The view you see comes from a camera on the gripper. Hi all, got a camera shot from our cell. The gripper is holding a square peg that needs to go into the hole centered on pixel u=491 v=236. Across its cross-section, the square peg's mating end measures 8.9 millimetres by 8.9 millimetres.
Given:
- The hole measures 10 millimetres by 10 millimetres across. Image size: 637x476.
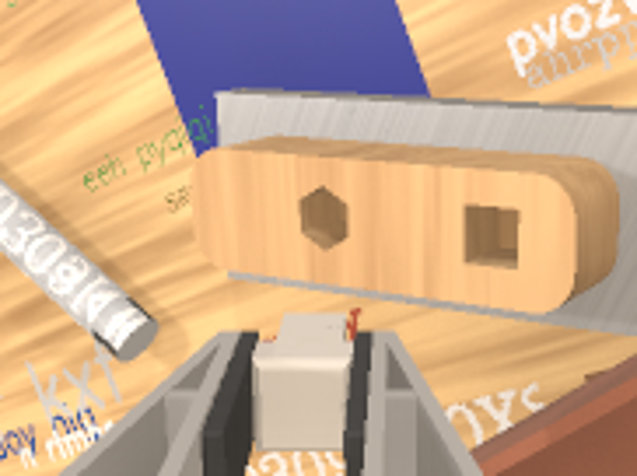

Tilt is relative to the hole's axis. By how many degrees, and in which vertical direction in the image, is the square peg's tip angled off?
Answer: 14° up
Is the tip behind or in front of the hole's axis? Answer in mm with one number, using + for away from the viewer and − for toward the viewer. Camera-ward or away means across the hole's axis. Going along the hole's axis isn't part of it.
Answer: 12.9
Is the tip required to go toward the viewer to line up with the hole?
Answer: Yes
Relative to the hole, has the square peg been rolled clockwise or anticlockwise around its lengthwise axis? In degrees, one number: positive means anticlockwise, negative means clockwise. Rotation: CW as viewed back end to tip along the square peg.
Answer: -1
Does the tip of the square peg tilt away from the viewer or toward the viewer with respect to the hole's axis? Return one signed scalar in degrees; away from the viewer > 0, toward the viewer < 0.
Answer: 28
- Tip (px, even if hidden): [316, 341]
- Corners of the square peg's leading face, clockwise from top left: [288, 315], [343, 315], [343, 366], [290, 366]
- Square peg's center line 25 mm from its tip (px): [303, 401]
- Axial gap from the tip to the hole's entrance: 36.2 mm
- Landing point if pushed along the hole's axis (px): [438, 283]
